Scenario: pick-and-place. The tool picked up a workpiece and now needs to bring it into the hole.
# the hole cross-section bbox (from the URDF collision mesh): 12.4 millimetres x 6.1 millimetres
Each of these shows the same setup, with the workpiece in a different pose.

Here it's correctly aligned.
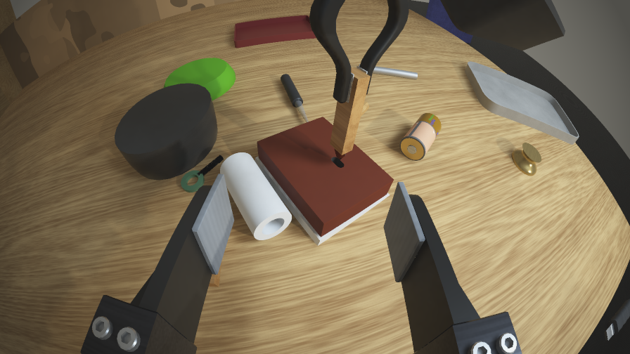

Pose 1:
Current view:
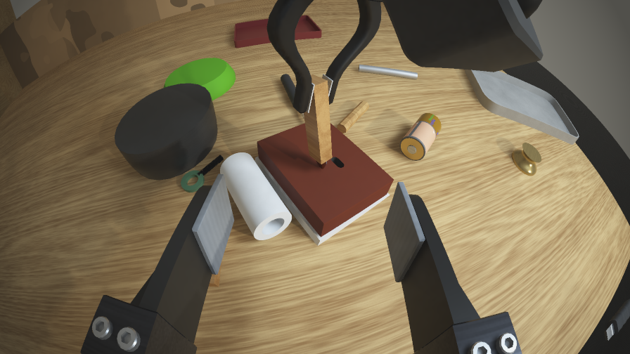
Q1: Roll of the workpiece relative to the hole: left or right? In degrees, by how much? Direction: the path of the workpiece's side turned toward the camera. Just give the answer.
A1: right, 3°
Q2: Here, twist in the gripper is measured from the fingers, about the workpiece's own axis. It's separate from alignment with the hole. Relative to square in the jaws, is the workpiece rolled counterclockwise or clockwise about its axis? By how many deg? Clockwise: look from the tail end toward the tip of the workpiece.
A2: clockwise, 1°
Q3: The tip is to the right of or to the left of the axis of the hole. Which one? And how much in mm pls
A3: left, 11.3 mm
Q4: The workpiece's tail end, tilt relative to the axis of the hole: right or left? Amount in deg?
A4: left, 10°
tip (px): (321, 167)

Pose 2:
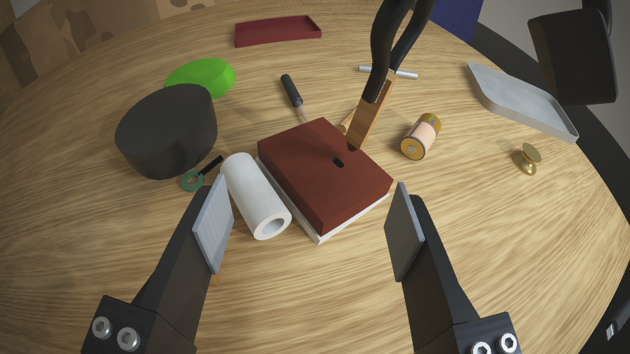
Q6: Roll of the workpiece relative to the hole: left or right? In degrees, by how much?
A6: right, 17°
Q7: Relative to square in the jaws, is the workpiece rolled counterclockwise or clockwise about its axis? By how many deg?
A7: 0°
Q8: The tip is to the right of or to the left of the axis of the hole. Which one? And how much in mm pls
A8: right, 7.4 mm
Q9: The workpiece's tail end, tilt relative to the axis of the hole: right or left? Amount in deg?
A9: right, 7°
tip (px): (350, 150)

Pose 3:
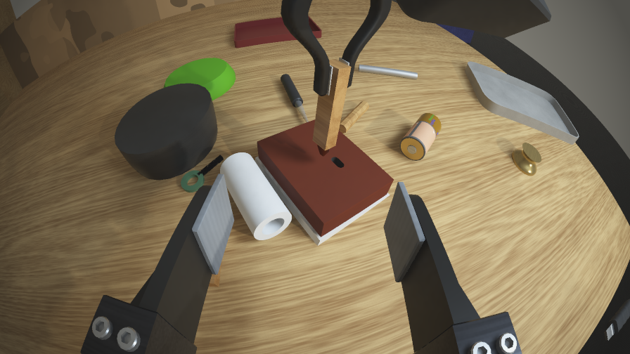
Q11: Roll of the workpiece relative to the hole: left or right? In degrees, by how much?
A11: right, 4°
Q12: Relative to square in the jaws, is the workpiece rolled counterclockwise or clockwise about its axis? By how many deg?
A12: counterclockwise, 4°
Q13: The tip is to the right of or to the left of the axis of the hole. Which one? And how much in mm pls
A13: left, 12.6 mm
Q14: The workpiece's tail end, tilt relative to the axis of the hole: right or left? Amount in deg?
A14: right, 1°
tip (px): (322, 154)

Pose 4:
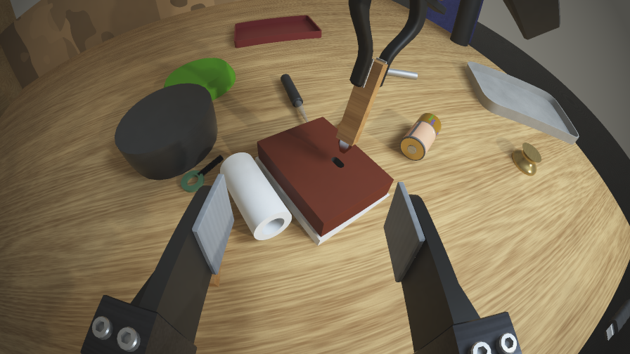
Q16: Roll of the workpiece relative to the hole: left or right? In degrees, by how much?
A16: right, 18°
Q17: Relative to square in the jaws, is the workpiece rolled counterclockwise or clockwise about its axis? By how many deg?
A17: counterclockwise, 18°
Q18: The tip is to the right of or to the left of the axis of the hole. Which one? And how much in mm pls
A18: right, 1.6 mm
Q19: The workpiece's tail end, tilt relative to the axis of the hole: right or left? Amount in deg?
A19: right, 7°
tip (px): (342, 152)

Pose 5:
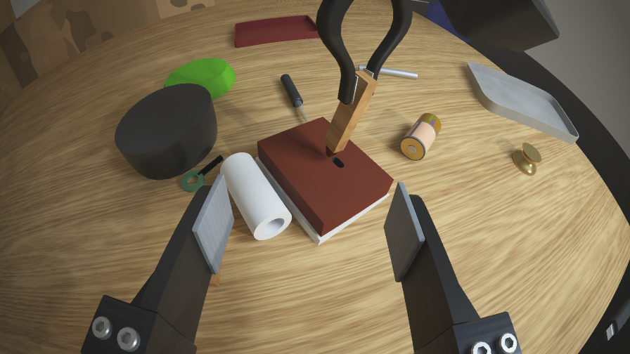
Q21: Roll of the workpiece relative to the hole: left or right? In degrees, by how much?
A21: 0°
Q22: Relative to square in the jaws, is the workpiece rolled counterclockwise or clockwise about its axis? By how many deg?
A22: clockwise, 1°
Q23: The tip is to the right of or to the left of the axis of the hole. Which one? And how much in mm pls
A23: left, 8.2 mm
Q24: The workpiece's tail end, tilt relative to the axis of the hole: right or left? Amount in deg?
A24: right, 12°
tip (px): (328, 155)
